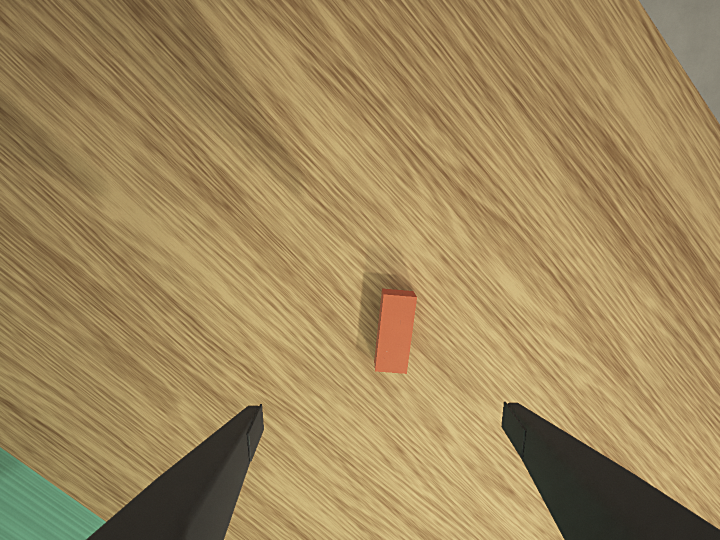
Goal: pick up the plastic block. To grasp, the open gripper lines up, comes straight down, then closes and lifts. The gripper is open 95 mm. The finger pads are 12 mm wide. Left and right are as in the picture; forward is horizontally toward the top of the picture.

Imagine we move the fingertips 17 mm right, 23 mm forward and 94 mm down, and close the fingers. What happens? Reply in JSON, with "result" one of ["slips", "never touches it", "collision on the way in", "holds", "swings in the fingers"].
{"result": "holds"}

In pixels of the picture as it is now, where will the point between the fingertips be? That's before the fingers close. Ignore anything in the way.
[397, 291]
